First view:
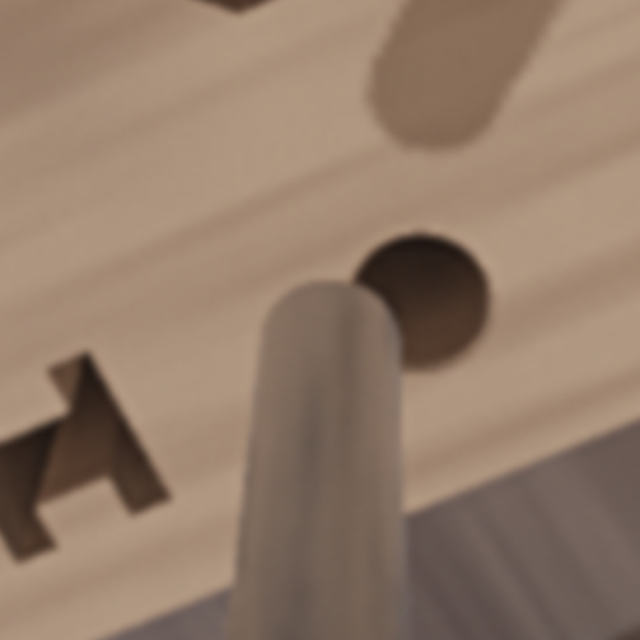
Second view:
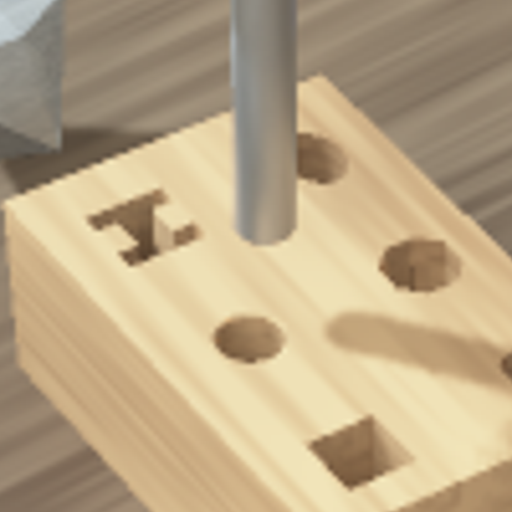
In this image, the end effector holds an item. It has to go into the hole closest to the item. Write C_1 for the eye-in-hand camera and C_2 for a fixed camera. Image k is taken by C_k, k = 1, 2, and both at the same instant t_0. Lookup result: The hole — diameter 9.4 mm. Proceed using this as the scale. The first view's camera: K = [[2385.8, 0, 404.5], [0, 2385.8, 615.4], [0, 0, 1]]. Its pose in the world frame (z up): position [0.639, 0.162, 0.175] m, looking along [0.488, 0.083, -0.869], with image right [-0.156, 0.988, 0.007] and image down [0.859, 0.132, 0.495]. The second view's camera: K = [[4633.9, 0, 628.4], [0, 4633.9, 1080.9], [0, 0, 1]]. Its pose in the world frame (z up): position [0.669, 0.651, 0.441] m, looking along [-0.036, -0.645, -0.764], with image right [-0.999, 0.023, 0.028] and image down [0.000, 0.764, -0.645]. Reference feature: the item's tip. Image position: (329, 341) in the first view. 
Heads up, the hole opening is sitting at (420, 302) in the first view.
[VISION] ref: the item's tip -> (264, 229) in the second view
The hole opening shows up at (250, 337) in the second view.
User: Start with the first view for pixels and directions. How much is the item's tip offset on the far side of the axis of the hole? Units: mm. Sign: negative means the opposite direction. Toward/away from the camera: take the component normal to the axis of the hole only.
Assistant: -2.9
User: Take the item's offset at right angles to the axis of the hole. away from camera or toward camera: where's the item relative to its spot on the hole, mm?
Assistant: toward camera, 2.9 mm
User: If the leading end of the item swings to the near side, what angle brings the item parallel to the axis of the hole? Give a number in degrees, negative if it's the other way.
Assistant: +2
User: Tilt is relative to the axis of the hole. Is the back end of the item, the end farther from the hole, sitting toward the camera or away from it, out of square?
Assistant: Toward the camera
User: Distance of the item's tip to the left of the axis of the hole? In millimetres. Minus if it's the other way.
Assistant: +5.6
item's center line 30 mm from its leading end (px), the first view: (320, 568)
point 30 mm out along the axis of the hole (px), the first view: (427, 513)
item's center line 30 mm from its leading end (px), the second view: (264, 45)
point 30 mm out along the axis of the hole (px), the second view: (242, 158)
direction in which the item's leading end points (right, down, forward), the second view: [-0.06, 0.64, 0.76]
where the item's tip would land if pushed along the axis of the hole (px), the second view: (267, 307)
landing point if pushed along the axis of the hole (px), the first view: (333, 258)
